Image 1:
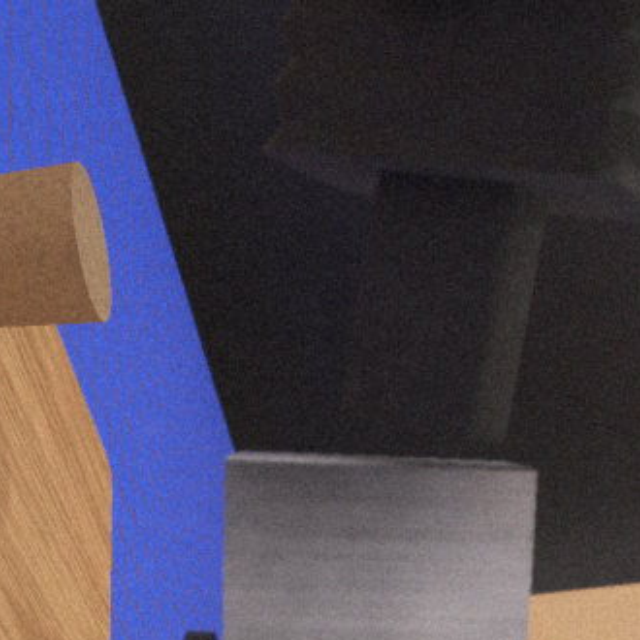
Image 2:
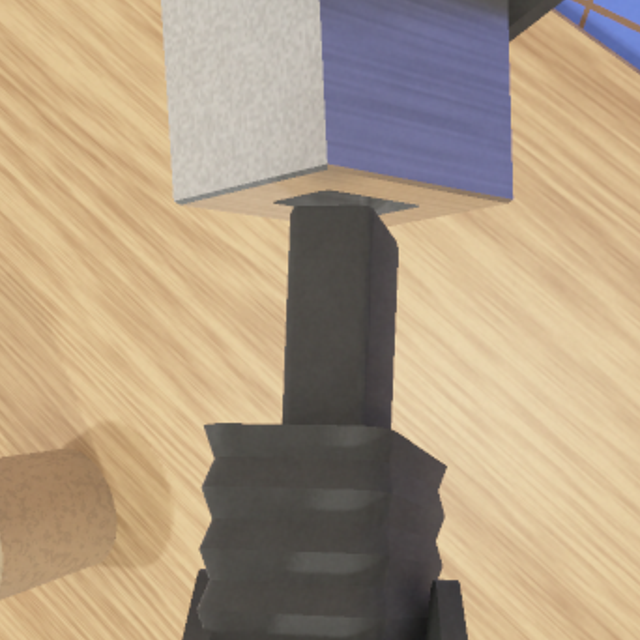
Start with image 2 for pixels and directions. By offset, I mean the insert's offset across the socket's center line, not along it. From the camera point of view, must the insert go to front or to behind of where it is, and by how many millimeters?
To behind, 5 mm
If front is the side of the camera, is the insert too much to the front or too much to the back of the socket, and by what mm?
Too much to the front, 5 mm.
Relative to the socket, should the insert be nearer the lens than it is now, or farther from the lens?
Farther
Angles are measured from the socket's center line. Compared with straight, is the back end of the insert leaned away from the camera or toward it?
Toward the camera
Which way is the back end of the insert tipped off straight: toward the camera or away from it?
The back end is tipped toward the camera.
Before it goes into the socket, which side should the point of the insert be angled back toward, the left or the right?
It should be angled back toward the left.
